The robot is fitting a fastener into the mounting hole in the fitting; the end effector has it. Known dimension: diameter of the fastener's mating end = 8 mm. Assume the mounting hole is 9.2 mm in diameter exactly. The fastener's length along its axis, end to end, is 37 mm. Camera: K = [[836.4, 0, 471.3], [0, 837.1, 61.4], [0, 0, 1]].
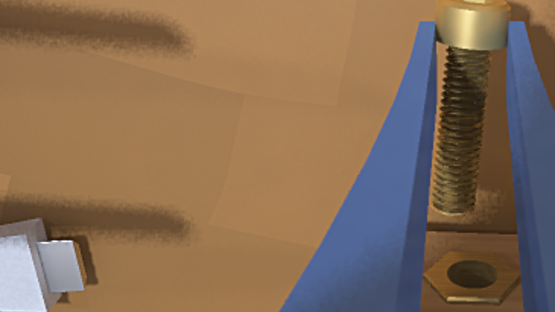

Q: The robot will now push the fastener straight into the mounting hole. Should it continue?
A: No. Swing the fastener's back end 3 degrees left and 4 degrees towards the camera, pivoting on its tip. Shift the fastener 4.2 mm right and 1.7 mm towards the camera. Then slide it straight in.
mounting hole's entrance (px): [472, 273]
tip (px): [452, 207]
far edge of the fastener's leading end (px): [453, 199]
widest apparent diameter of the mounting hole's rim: 51 px
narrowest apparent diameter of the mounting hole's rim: 28 px
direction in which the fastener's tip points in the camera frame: [-0.10, 0.97, 0.24]
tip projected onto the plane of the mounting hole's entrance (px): [449, 267]
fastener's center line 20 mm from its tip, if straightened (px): [457, 101]
